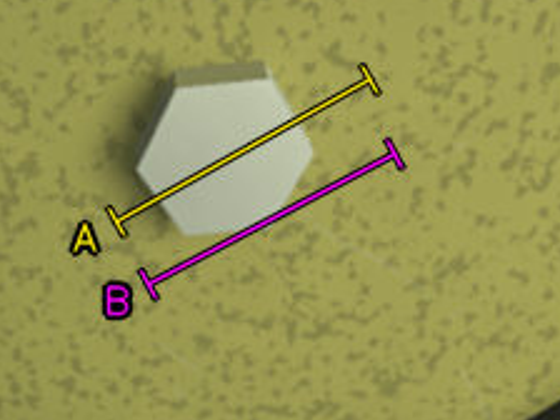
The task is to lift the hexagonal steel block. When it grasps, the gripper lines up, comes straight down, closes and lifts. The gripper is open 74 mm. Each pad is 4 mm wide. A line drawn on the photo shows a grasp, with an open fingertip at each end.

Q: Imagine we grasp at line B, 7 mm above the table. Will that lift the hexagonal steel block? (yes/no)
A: no
